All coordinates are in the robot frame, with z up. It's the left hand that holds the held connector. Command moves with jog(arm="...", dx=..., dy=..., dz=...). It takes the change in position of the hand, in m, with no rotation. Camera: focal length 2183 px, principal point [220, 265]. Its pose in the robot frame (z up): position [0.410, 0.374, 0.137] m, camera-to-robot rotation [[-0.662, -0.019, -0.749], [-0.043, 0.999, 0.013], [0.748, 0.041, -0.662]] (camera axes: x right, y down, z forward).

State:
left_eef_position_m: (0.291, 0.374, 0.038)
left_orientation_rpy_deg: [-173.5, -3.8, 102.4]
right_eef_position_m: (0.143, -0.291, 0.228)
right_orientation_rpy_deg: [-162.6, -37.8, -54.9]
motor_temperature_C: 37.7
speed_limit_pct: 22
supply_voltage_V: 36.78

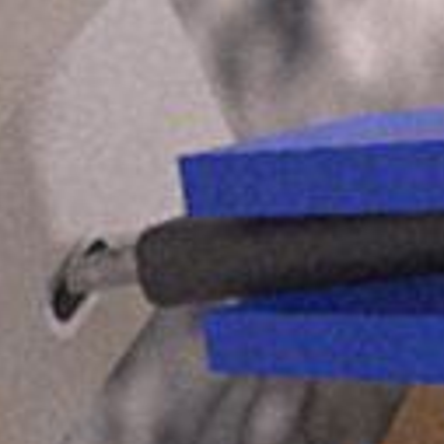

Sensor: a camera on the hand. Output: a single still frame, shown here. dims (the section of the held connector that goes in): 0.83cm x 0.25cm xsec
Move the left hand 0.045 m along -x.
jog(arm="left", dx=-0.045, dy=0.000, dz=0.000)
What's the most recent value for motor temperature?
37.7 C
